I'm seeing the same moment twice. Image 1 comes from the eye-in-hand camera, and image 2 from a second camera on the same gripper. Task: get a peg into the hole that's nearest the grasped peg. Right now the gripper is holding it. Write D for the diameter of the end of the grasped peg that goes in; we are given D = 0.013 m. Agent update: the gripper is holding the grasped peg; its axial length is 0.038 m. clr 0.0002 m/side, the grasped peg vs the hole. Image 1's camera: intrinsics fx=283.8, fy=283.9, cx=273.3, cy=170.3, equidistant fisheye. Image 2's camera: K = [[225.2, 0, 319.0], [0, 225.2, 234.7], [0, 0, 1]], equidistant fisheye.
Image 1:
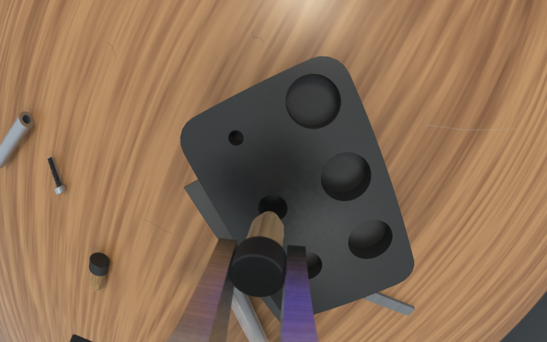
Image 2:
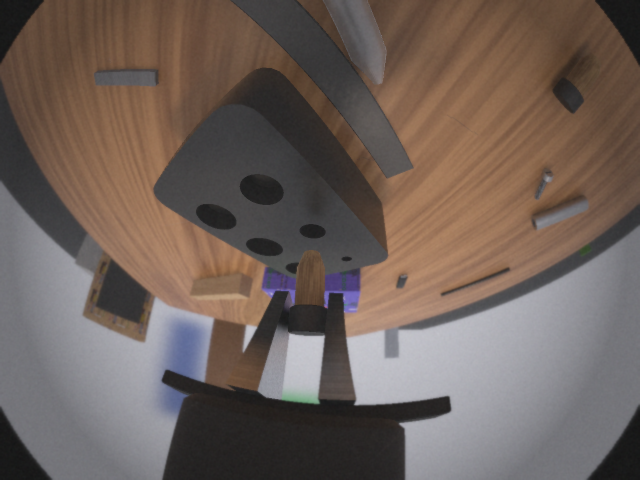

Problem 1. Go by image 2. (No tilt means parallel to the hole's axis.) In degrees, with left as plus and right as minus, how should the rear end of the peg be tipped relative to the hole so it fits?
+2°
